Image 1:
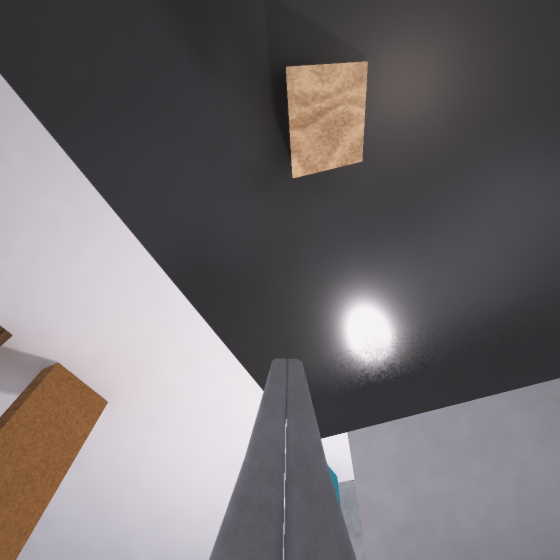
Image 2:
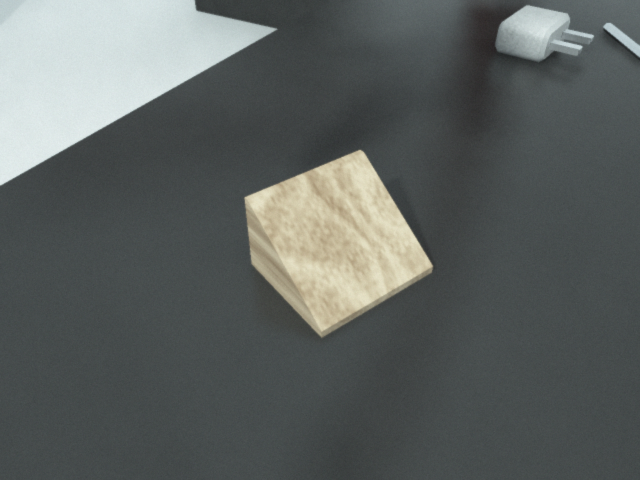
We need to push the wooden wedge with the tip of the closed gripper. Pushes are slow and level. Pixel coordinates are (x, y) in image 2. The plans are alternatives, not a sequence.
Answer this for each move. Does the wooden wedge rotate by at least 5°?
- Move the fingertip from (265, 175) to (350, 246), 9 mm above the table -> Yes.
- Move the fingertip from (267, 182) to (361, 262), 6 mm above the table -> Yes.
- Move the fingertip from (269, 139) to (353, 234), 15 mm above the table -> Yes.
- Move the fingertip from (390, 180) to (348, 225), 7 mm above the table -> No.
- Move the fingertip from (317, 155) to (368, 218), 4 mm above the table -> Yes.
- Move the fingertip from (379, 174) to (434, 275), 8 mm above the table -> Yes.
